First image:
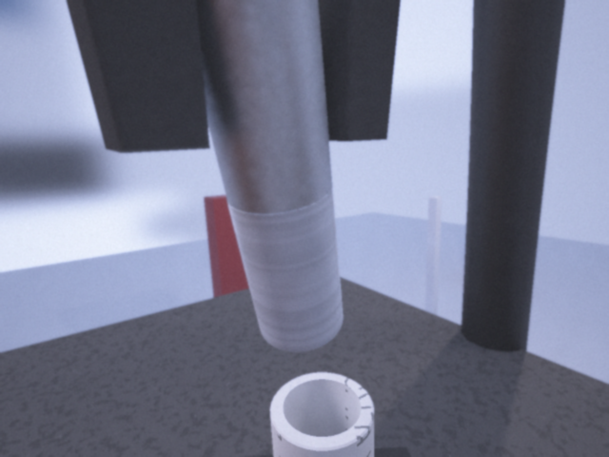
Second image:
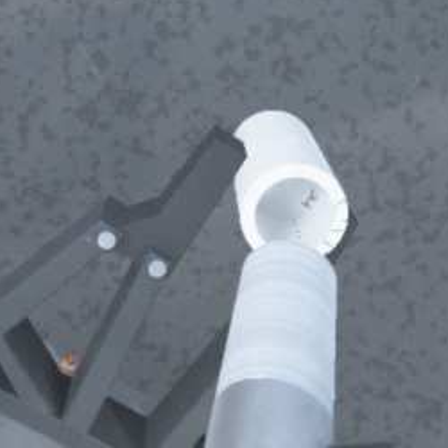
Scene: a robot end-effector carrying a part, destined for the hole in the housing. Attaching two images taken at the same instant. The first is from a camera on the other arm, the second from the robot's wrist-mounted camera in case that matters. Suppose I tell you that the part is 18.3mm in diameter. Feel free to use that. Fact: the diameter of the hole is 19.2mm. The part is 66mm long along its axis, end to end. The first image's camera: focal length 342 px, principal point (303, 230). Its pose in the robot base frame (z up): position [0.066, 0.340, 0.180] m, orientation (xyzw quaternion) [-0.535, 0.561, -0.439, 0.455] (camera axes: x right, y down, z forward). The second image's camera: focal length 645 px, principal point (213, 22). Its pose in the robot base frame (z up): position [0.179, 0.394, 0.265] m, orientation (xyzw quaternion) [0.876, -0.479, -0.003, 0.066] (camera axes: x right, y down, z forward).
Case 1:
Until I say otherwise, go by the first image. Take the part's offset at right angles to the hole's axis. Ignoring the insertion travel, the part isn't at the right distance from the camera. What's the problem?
It's too close to the camera.
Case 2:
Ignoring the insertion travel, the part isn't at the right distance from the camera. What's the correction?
Move it farther from the camera.
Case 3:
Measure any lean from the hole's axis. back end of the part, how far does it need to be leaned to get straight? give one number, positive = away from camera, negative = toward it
+17°
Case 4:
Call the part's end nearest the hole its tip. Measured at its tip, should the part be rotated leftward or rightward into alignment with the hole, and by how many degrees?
Leftward, 4°
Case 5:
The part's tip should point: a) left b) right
a
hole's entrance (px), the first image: (321, 404)
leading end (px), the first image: (301, 319)
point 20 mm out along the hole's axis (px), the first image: (319, 332)
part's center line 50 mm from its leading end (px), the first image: (260, 70)
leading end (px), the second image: (289, 277)
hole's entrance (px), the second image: (294, 215)
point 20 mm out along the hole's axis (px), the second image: (309, 259)
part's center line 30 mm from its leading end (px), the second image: (272, 415)
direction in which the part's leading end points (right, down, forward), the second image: [0.19, -0.34, 0.92]
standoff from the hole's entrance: 25.3 mm
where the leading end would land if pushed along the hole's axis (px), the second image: (273, 218)
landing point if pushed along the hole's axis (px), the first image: (306, 415)
